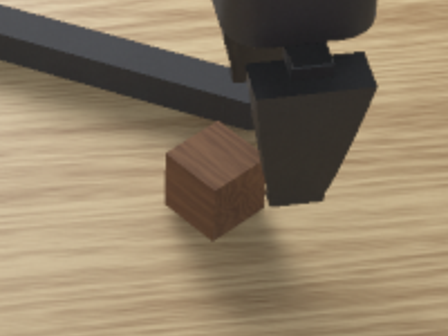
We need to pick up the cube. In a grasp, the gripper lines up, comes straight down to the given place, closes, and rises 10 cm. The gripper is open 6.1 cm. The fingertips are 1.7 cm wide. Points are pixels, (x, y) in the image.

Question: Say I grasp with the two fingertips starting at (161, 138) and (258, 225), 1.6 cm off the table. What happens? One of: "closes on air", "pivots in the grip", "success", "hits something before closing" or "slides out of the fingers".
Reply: success
